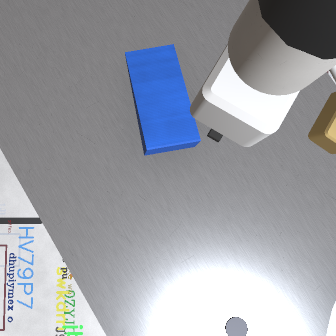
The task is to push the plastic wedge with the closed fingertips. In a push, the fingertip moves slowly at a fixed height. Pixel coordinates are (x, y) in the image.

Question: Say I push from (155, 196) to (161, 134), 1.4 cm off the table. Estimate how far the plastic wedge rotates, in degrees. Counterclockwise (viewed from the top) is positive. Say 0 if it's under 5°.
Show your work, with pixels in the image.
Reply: In the image, it goes mostly up.
The center of mass is at (163, 110).
The push's line passes through the center of mass.
Pushing up, through the center of mass, slides it with almost no turn.
Answer: 0
